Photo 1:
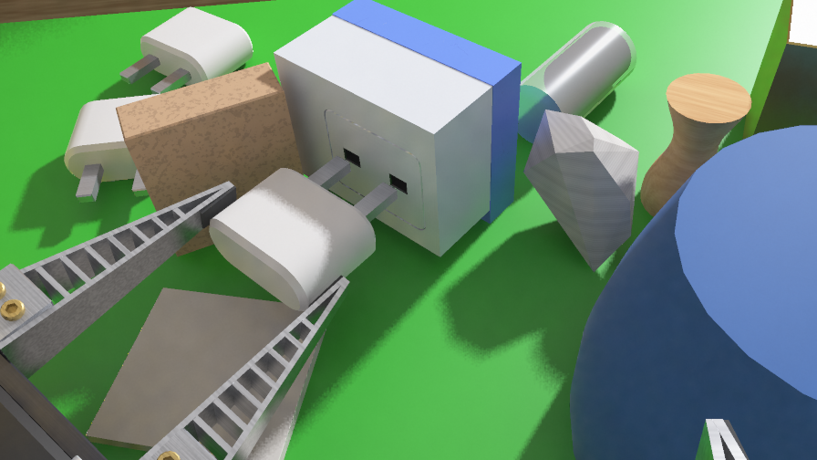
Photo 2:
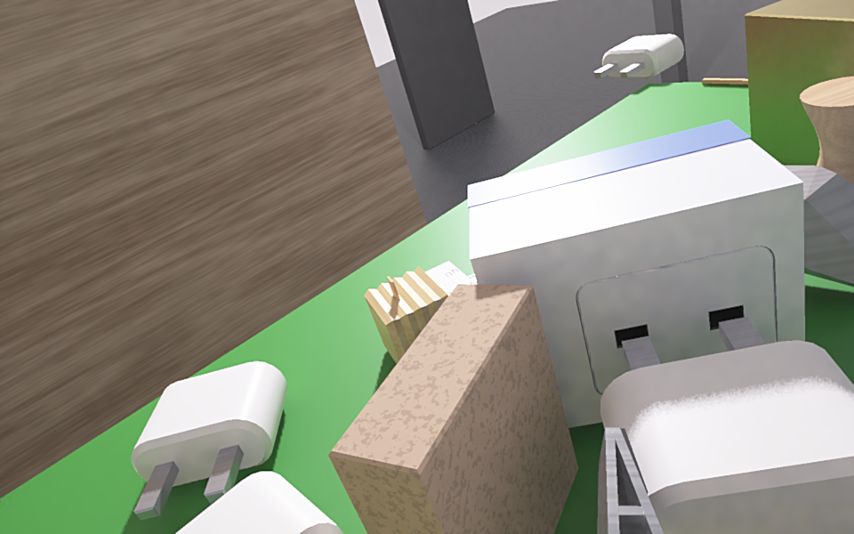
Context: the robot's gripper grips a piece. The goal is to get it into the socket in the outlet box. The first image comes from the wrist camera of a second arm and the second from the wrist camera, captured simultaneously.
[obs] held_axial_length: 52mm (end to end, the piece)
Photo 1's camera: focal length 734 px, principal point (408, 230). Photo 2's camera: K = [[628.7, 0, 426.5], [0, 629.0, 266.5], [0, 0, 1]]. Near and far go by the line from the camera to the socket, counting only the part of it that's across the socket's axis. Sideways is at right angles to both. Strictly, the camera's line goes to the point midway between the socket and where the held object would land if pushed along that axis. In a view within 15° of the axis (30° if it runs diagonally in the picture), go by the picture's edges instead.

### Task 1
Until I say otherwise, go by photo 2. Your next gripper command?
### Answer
It's lined up and straight, so slide it straight in.

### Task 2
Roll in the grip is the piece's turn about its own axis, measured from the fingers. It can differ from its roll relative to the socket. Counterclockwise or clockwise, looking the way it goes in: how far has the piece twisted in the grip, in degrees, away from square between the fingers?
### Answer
counterclockwise, 17 degrees

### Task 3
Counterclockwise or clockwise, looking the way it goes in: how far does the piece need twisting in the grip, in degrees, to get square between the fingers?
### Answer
clockwise, 17 degrees

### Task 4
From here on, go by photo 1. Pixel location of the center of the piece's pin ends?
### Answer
(367, 175)

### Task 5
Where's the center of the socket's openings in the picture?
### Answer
(374, 170)

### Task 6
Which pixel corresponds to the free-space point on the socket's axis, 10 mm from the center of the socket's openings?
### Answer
(354, 186)

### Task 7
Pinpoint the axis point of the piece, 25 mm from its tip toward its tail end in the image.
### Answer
(315, 217)

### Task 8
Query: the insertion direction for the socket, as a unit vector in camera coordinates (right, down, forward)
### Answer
[0.66, -0.58, 0.48]

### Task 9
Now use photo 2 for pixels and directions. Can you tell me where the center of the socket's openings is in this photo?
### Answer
(678, 327)

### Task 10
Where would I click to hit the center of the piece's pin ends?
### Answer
(683, 334)

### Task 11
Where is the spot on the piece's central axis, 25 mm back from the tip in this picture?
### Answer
(720, 407)

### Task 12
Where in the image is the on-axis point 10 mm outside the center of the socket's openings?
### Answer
(691, 352)

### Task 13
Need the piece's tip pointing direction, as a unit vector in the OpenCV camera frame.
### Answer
[0.06, -0.49, 0.87]

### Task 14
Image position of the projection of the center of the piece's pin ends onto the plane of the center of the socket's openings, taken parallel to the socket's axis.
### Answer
(678, 325)

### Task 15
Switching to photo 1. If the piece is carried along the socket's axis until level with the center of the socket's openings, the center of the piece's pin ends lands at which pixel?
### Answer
(374, 169)
